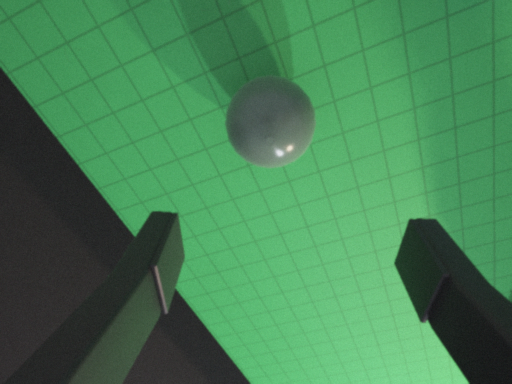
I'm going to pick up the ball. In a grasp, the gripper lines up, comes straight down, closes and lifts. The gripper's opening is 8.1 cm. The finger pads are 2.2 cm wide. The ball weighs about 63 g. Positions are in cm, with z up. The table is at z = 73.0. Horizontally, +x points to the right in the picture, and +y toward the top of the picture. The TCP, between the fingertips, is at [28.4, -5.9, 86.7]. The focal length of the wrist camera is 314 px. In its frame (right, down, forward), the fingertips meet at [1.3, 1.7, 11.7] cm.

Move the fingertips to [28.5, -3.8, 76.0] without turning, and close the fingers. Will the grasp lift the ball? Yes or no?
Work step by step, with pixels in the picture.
Open fingertips: [218, 98] and [349, 100]
Their height above the table: 3.0 cm
Way in: clear.
The fingers overlap it by 2.7 cm from their tips.
Width at the pads: 5.6 cm
Once gripped, the pads press on it about 15° from head-on.
Weight: about 63 g
Center of mass: [270, 123], 1.6 cm horizontally from the middle of where it's gripped
The pads can hold that.
Answer: Yes

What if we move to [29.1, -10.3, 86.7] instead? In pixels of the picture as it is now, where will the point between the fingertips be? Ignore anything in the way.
[298, 314]
